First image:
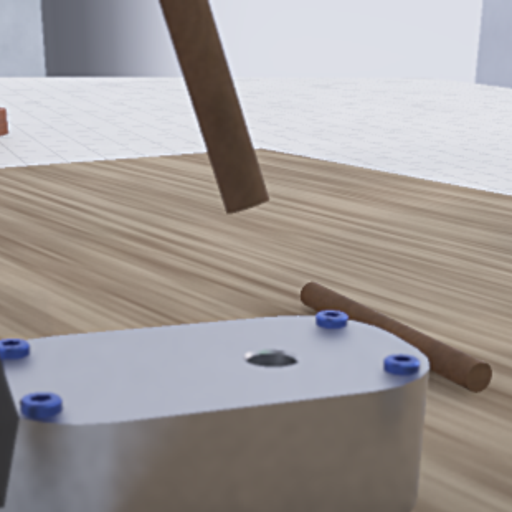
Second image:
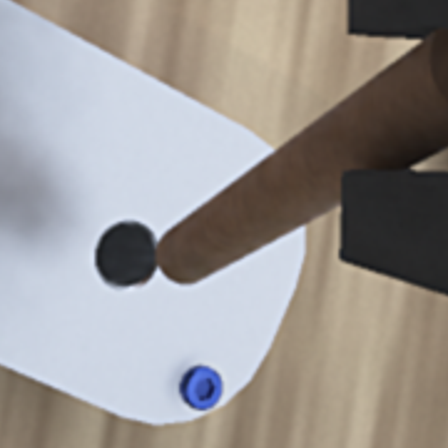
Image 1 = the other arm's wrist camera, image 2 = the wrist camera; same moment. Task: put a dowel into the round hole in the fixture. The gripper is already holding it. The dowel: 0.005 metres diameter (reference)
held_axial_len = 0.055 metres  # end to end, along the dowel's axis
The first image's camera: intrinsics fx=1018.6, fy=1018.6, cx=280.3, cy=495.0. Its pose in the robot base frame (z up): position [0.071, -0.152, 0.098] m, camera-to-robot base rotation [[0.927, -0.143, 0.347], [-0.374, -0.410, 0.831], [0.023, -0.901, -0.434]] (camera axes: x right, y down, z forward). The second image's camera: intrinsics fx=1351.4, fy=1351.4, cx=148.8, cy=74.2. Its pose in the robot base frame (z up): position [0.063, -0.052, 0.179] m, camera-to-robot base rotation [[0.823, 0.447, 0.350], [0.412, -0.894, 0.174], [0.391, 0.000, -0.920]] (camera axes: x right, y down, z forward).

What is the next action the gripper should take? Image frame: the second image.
Swing the dowel's back end 12° toward the bottom of the picture and 15° away from the viewer, pivoting on its leading end. Shift the dowel 1.6 mm toward the bottom of the picture and 2.5 mm away from the viewer. Then guide it straight in.
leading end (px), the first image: [248, 206]
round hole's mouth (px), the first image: [271, 358]
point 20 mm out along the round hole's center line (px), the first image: [275, 181]
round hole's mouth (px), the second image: [127, 255]
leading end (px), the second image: [184, 255]
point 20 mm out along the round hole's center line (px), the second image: [219, 286]
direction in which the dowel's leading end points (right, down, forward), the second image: [-0.22, 0.28, 0.94]
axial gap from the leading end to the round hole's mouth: 17.2 mm
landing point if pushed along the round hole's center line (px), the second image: [109, 232]
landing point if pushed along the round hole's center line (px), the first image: [246, 357]

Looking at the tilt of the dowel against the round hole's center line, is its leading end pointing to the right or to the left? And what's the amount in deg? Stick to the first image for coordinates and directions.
right, 19°

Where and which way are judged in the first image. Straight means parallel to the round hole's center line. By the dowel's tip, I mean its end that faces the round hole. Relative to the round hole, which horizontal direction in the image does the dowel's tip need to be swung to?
Left
